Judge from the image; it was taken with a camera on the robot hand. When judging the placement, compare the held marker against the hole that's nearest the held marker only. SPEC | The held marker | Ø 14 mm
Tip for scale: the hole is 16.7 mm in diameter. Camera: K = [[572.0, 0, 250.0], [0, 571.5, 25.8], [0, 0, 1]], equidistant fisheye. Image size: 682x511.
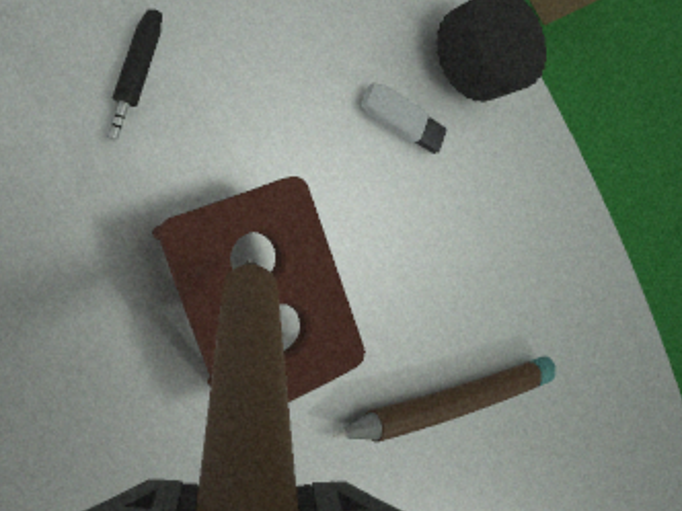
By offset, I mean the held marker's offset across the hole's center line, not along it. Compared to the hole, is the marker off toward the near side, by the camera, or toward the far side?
Toward the near side, 6.0 mm.

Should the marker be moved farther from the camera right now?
Yes

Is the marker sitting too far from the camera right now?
No

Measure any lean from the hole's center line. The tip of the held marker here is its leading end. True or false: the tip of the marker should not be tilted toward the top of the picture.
True

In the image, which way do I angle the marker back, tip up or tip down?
Tip down

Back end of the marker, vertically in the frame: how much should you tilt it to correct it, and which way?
23°, up

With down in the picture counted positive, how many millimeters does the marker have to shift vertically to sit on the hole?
-1.3 mm

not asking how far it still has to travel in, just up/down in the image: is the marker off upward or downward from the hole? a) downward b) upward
a

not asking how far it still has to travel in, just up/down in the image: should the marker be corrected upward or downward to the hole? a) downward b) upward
b

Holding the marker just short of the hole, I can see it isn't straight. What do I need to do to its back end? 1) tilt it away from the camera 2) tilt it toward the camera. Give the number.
1
